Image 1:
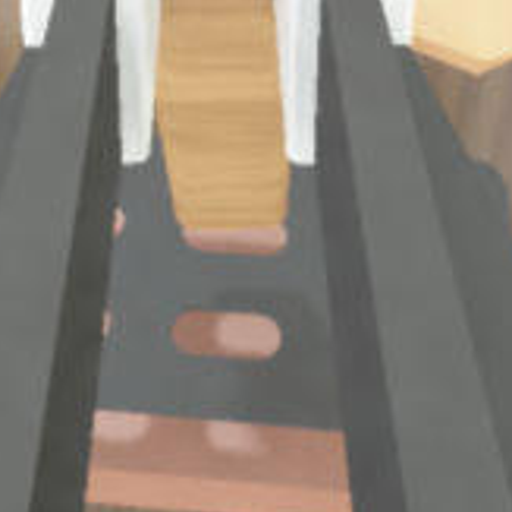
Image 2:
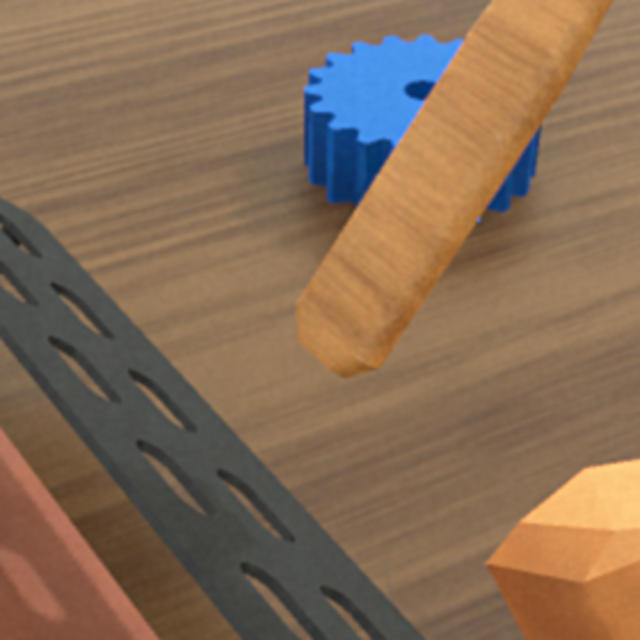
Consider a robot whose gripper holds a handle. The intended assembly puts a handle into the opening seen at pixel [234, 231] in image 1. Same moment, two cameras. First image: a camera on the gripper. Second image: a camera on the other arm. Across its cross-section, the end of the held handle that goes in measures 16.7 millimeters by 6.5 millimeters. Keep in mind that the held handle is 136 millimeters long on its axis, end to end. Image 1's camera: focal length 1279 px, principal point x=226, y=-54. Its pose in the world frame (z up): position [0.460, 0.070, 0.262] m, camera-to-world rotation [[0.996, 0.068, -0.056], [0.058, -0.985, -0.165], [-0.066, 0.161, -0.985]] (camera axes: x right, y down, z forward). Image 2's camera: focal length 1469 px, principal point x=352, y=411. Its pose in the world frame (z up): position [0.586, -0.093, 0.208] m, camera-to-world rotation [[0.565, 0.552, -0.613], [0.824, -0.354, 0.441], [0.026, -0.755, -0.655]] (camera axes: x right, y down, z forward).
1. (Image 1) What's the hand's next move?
Swing the handle's tail end 4° farther from the camera, pivoting on its leading end. Twist it 5° clockwise, as seen from its tail end. Move the handle 1 mm right and 8 mm farther from the camera. Then guide it straight in.
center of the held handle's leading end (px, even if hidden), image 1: x=231, y=217
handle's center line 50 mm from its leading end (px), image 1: x=223, y=82
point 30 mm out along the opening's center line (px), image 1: x=234, y=155
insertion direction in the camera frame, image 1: [0.01, 0.56, 0.83]
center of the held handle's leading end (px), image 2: x=322, y=358
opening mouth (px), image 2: x=255, y=505
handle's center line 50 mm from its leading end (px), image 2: x=521, y=51
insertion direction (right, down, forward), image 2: [-0.59, 0.79, 0.17]
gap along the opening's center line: 24 mm
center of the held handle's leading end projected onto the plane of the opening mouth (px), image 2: x=222, y=494
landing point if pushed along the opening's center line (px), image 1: x=231, y=274
